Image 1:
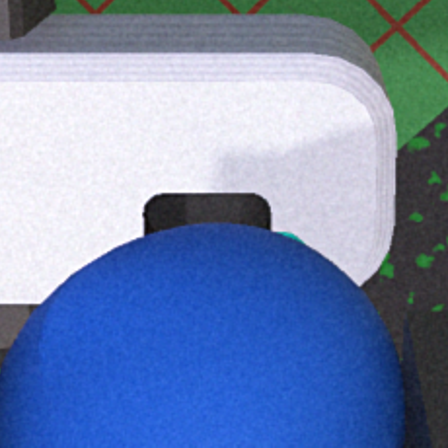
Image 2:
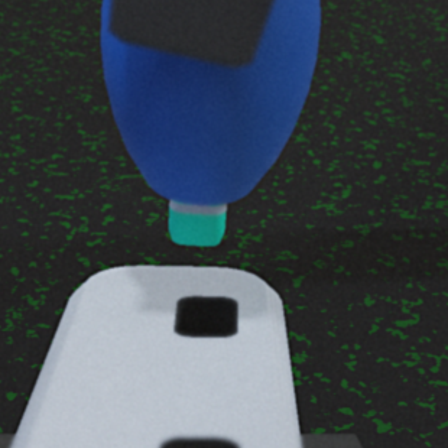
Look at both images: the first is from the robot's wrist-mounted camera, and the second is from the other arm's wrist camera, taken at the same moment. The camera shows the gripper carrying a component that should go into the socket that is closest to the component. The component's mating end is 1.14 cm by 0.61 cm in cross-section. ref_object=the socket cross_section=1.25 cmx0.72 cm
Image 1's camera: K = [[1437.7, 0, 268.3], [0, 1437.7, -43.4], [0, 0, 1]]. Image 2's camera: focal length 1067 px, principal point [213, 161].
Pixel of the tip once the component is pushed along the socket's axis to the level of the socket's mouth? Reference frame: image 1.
[247, 214]
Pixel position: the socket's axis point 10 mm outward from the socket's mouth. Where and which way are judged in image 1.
[204, 272]
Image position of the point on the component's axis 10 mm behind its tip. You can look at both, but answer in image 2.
[202, 144]
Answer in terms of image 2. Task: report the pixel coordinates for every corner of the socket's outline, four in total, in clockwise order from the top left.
[177, 295], [237, 296], [238, 338], [172, 337]
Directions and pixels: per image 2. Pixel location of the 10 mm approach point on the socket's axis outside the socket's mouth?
[207, 231]
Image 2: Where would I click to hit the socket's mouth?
[206, 316]
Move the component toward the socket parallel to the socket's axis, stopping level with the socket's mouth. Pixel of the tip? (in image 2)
[195, 302]
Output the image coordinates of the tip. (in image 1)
[247, 256]
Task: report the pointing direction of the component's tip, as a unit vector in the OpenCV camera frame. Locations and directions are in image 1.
[0.14, -0.28, 0.95]
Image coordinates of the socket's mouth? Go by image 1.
[207, 227]
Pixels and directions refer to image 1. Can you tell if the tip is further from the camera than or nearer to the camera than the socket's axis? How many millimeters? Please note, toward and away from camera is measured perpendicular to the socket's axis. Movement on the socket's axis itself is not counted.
Nearer, 1.4 mm
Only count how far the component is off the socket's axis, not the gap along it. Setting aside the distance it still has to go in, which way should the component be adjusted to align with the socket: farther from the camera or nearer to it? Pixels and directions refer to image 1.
Farther
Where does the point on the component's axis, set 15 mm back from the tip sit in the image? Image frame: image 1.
[219, 344]
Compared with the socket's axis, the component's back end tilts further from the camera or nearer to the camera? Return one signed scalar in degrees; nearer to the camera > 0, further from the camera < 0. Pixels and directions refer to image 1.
-3
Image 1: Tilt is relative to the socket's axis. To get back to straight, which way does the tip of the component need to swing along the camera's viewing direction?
Away from the camera
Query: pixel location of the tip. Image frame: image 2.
[196, 225]
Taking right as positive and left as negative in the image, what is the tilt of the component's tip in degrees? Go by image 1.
9°
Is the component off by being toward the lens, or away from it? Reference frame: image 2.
Away from the lens, 4.0 mm.
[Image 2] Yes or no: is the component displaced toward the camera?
No
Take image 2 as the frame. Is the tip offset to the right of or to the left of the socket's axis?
Left
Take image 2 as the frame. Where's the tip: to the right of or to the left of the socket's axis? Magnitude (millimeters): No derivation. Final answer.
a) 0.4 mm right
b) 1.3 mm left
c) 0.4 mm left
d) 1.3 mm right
b
